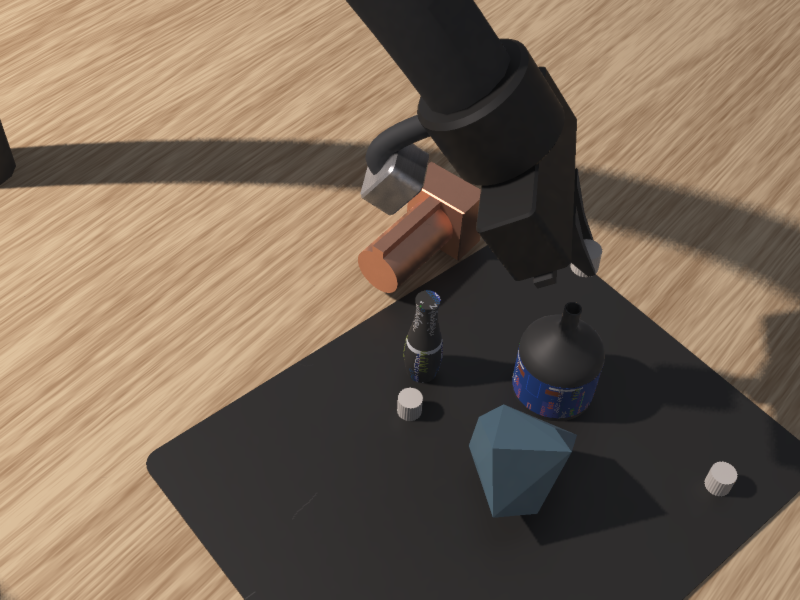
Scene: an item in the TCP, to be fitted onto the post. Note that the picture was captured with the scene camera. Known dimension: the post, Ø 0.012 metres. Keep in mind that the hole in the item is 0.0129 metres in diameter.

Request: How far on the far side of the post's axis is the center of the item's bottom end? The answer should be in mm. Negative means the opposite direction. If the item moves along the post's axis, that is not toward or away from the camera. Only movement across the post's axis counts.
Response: +0.1

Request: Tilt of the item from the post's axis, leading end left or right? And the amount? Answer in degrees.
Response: Right, 2°
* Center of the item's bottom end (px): (584, 266)
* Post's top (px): (573, 308)
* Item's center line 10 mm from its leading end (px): (586, 256)
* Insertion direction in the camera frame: [-0.04, 0.64, 0.77]
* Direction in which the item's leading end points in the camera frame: [0.00, 0.65, 0.76]
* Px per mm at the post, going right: 1.5
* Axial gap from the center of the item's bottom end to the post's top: 42.1 mm
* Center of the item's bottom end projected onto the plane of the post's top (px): (573, 308)
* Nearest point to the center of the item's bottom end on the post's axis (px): (584, 267)
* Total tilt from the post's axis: 2°
